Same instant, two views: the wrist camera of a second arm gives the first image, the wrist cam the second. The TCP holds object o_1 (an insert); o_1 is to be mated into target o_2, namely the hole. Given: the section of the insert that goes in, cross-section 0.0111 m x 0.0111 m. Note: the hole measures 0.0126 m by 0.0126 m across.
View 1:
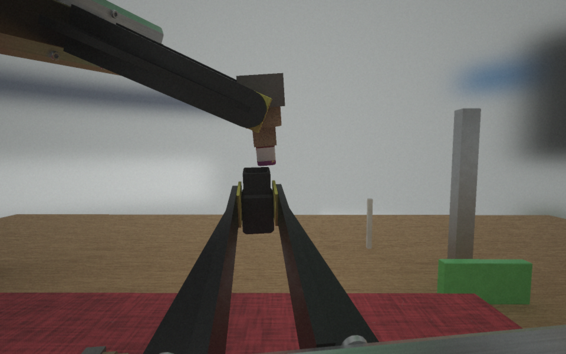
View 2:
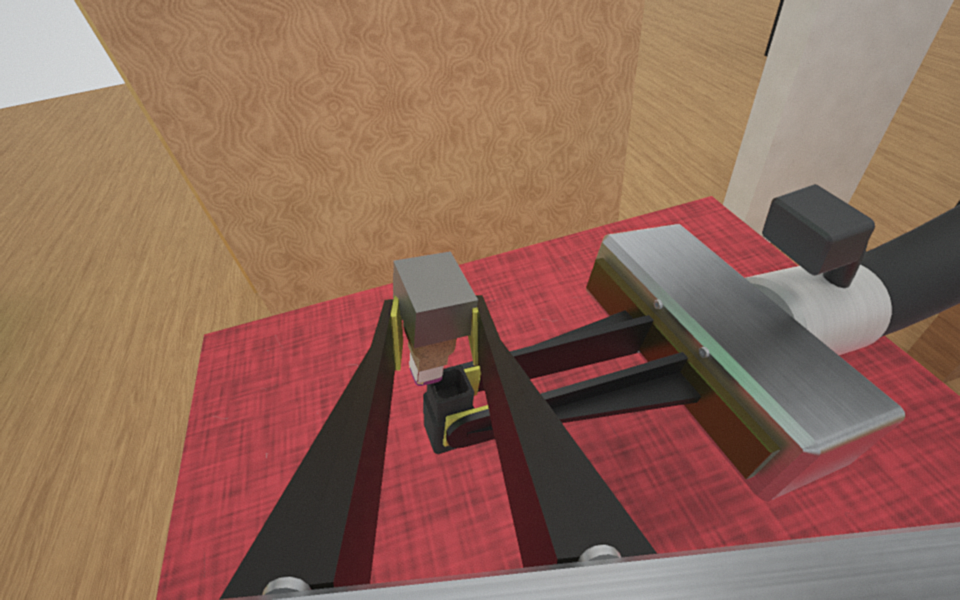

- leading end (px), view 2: x=425, y=373
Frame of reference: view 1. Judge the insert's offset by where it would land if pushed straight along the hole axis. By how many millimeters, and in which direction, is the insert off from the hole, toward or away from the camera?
8.3 mm away from the camera
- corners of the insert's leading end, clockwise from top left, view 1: x=257, y=162, x=274, y=160, x=275, y=164, x=258, y=166
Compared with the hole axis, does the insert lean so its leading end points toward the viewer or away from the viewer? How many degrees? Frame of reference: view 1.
away, 3 degrees
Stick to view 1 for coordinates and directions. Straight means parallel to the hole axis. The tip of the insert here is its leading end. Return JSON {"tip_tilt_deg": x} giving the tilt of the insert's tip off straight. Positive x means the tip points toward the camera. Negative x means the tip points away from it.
{"tip_tilt_deg": -3}
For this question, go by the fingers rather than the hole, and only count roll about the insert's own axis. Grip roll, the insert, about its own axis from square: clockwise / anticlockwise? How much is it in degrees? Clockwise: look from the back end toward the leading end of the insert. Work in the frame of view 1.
anticlockwise, 17 degrees
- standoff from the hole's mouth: 2.0 mm
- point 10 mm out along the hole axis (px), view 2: x=450, y=366
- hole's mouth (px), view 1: x=256, y=170
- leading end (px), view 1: x=266, y=163
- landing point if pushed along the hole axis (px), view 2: x=425, y=376
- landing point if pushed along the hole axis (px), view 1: x=266, y=166
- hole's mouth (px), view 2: x=450, y=383
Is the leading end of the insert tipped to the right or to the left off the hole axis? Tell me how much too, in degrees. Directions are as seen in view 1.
right, 3 degrees
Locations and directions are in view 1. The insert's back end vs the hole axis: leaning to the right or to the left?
left
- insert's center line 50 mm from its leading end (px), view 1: x=259, y=76
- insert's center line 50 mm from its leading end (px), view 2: x=434, y=281
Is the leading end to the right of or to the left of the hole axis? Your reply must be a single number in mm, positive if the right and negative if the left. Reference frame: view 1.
6.1
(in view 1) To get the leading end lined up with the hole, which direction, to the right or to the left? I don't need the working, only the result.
left
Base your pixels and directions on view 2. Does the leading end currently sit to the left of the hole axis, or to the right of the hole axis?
left
